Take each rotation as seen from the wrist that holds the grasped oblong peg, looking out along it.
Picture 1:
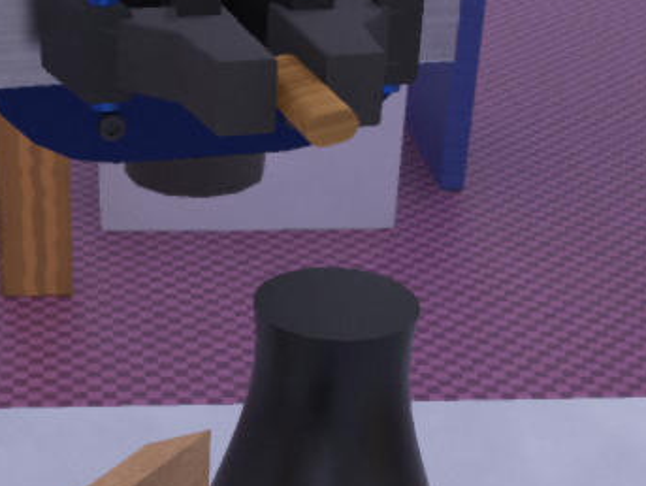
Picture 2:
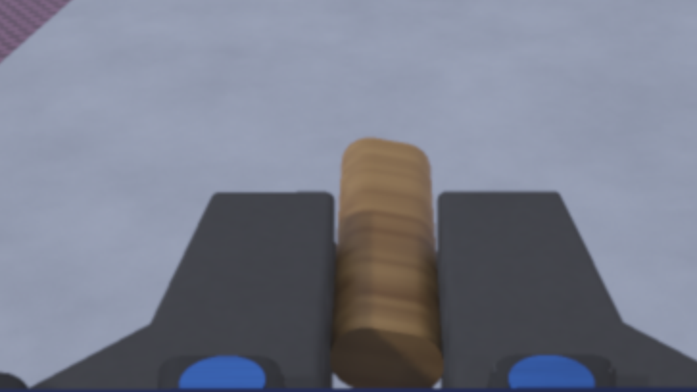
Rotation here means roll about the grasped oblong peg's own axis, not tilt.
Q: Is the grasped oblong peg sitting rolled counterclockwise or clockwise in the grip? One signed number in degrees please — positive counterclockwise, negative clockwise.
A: -11
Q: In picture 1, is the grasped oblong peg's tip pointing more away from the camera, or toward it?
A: Toward
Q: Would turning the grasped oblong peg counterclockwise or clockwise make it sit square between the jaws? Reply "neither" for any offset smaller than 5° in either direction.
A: Counterclockwise
